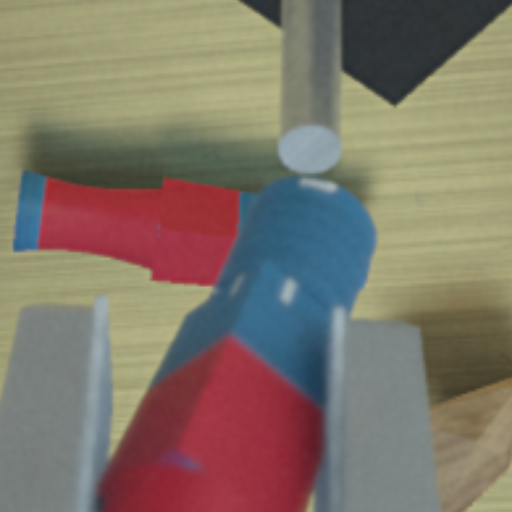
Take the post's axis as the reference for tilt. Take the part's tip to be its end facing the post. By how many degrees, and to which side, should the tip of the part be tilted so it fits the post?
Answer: 15.4° to the left
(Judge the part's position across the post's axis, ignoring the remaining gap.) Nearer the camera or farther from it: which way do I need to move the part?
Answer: Farther from it.
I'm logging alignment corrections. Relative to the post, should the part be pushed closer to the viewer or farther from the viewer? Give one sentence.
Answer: It should be pushed farther from the viewer.
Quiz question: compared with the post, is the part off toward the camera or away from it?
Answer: Toward it
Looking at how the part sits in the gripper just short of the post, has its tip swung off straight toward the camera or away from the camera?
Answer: Its tip has swung 1.8° away from the camera.
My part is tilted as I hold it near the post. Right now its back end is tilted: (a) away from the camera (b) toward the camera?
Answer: b
